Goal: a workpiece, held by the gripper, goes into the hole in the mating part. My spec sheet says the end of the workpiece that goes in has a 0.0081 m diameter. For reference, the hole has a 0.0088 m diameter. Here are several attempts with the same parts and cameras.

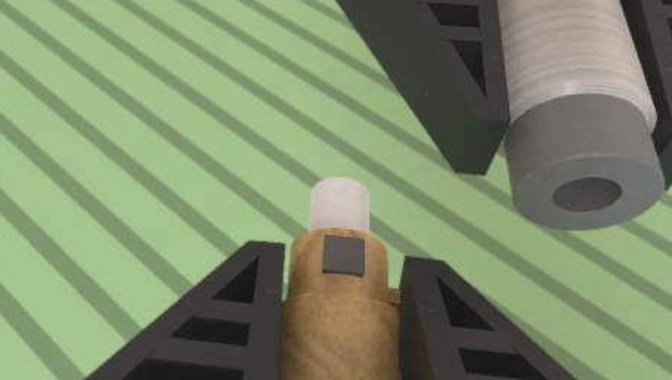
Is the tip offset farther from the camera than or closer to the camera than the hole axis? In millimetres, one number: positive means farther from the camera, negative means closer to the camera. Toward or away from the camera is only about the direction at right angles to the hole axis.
-11.1

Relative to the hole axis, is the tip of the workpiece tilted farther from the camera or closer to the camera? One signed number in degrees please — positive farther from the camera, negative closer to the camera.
0

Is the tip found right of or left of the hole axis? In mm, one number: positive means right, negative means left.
-32.8

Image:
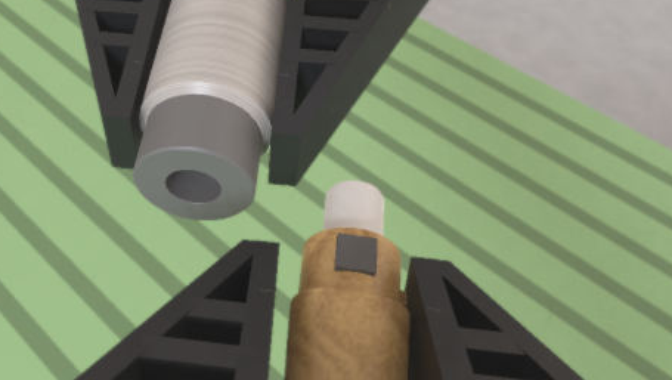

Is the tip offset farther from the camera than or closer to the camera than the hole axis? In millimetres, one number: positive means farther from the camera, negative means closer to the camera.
-7.1

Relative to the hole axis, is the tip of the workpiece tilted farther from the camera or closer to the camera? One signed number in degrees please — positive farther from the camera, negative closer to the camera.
2

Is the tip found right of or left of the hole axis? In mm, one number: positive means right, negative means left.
23.9

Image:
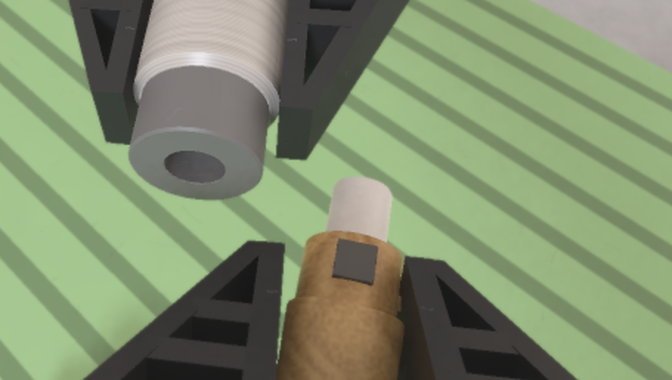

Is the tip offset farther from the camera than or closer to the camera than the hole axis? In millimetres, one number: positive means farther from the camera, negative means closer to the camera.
0.9

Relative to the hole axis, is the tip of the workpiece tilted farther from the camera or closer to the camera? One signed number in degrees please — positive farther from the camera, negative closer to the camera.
-1

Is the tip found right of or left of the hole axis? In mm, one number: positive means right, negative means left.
23.7

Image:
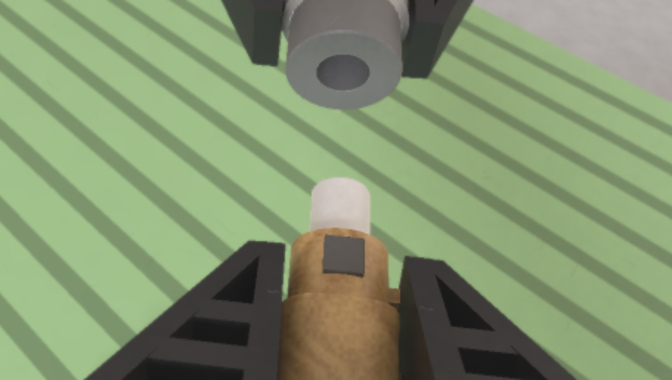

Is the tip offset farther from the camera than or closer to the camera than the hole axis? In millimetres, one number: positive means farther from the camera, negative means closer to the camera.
-3.5

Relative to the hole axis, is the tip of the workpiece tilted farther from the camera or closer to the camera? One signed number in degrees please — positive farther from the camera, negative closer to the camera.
0

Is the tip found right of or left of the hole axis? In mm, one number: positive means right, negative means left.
0.2

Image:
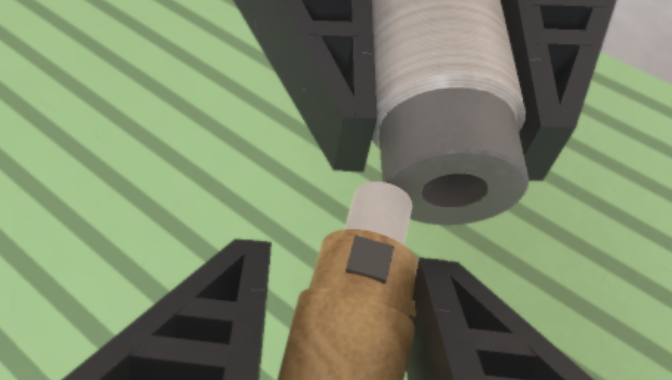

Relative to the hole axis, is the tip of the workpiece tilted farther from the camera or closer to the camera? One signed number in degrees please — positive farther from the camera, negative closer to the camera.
5

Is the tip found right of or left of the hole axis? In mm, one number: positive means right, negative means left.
-9.6

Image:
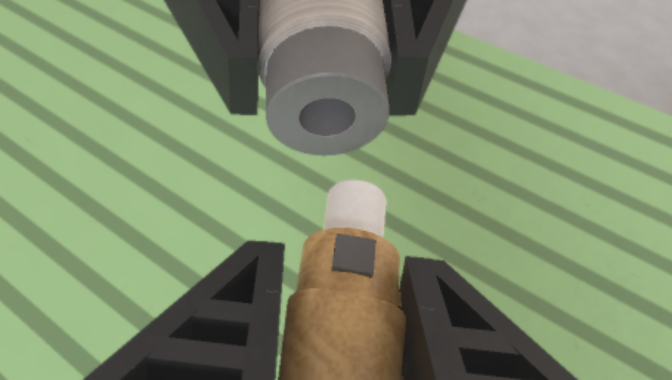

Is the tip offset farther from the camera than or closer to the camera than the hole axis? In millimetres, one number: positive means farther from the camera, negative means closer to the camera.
-0.9

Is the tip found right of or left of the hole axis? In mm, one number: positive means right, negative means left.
3.5

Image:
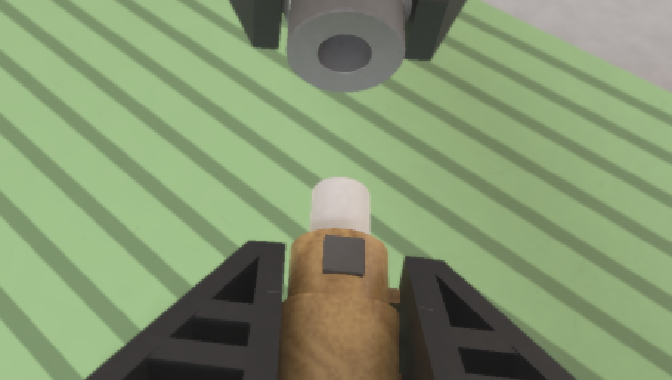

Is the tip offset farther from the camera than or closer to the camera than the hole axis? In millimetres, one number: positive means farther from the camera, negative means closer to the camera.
0.0

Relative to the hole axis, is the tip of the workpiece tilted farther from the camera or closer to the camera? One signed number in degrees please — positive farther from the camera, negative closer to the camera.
0

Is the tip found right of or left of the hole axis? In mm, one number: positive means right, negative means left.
0.0

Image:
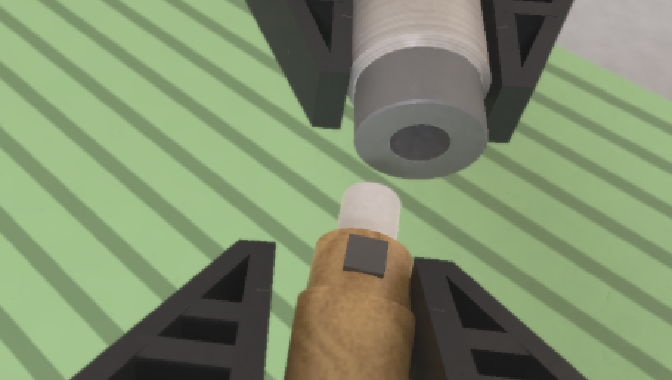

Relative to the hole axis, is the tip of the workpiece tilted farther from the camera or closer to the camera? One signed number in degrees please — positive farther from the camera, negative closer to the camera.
4

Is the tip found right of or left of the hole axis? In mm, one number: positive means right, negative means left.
-7.0
